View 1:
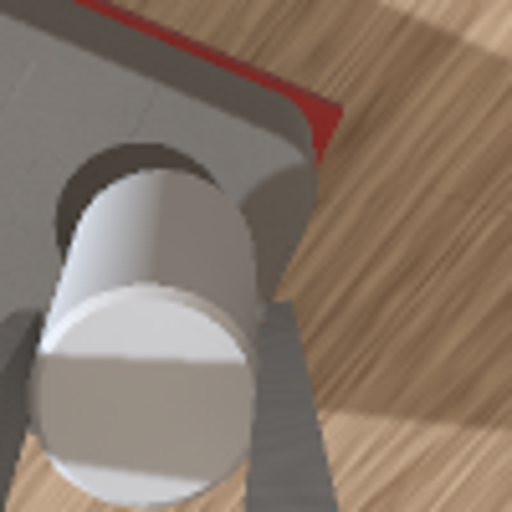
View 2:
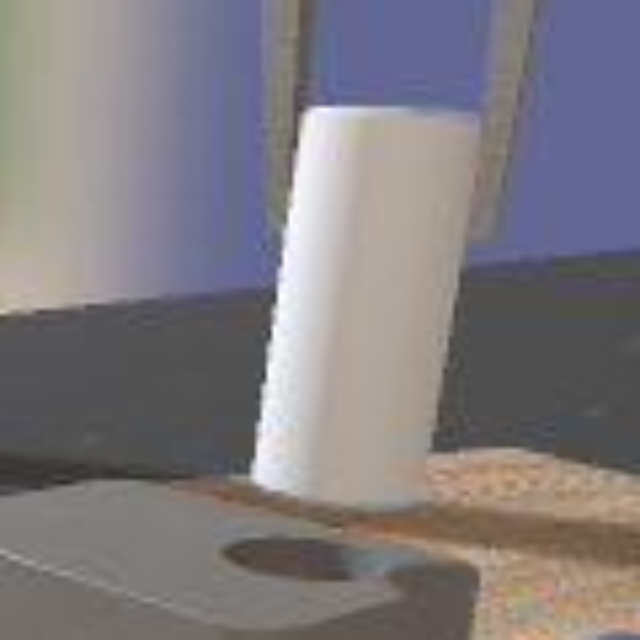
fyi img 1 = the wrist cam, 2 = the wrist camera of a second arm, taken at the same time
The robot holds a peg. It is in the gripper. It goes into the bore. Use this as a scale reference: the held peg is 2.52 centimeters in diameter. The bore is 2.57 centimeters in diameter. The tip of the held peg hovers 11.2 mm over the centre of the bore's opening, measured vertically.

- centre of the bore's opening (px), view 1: (142,227)
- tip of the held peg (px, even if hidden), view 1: (163,256)
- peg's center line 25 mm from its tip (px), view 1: (157,310)
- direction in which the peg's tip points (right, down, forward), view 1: [-0.04, -0.25, 0.97]
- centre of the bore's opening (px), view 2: (304,558)
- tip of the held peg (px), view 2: (334,493)
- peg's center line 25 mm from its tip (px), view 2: (359,333)
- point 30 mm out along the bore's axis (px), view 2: (323,370)
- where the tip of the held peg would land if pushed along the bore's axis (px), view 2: (327,562)
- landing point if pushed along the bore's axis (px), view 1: (168,232)
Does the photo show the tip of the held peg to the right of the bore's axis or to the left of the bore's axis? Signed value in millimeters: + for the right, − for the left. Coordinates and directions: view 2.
3.5
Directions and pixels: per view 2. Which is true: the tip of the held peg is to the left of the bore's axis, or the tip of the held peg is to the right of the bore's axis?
right
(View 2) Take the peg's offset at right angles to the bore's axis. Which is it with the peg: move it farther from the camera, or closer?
Move it farther from the camera, 1.5 mm.
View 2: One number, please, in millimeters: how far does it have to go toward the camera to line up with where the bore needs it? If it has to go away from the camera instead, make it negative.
-1.5 mm
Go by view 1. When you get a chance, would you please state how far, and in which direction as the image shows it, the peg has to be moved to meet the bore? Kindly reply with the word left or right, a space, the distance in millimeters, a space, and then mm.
left 3.8 mm
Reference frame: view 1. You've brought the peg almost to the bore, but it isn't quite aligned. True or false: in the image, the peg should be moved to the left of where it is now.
True
